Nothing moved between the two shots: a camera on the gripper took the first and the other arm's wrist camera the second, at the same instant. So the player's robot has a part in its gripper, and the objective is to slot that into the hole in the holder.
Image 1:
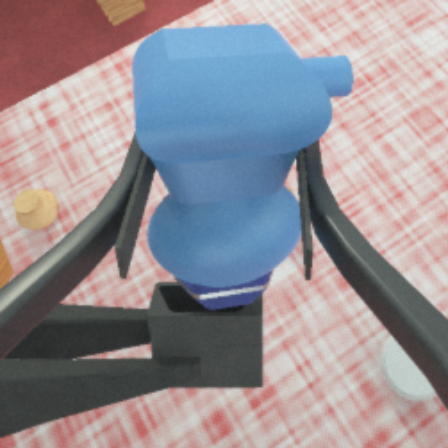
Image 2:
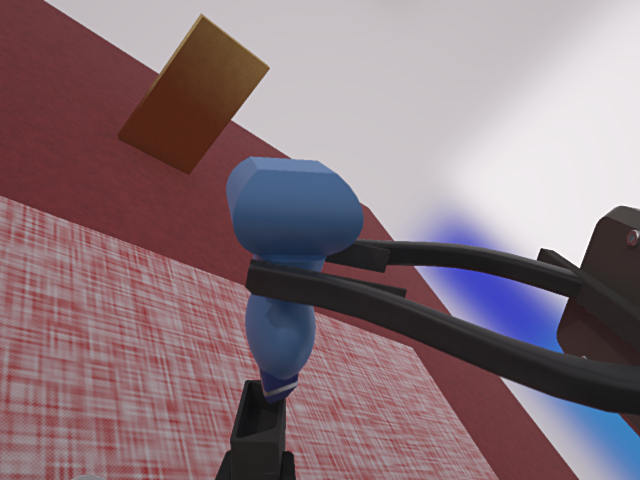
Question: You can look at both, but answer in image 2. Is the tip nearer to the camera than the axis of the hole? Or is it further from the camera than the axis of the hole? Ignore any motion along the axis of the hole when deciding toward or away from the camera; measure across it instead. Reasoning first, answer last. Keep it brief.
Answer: Image 2: tip at [275, 386], hole at [260, 408]
Image 1: tip at [228, 297], hole at [207, 298]
Let g be the gap along the axis, d the offset away from image 2's camera, and s the offset to the right in image 2
s ≈ 4.1 mm
In image 2 it looks 5.6 mm out along the axis: 0.81 g + 0.58 d - 0.01 s = 5.6
In image 1 it looks 5.3 mm across the axis (right is positive): 1.0 d - 0.03 s = 5.3
Solving: g = 3.1 mm, d = 5.4 mm
So: further
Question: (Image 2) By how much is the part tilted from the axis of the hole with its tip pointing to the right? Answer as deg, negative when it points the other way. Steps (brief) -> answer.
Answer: Tip at [275, 386]
50 mm back along its center line: [287, 219]
If it were straight, that would be at [275, 219]
The difference has a component of 11.3 px to the right
At about 3.85 px/mm, that's 11.3 / 3.85 = 2.9 mm
Its back end leans asin(2.9 / 50) = 3° that way, so its tip points to the left
So: -3
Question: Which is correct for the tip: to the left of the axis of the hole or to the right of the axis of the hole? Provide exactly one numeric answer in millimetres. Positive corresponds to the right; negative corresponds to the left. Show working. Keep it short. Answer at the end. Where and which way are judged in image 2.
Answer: Tip at [275, 386], hole at [260, 408]
Gap along the axis ≈ 3.2 mm
Pushed straight in, it lands at [275, 396]
Its miss has a component of 14.5 px to the right
Scale that way ≈ 3.53 px/mm
Offset = 14.5 / 3.53 = 4.1 mm
So: +4.1
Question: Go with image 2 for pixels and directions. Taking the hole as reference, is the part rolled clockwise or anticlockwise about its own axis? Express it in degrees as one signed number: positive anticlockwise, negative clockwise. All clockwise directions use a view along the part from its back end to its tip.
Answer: +13
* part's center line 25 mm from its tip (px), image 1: [226, 212]
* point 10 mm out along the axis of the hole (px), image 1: [205, 265]
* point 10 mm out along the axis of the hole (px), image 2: [260, 376]
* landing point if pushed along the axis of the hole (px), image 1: [229, 307]
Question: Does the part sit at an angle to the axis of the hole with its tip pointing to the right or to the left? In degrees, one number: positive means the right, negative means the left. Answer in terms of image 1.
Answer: 0
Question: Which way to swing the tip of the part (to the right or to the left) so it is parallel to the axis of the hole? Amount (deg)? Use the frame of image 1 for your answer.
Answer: 0°
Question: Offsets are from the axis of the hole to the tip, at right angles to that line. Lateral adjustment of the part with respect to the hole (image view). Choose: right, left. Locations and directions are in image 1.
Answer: Left
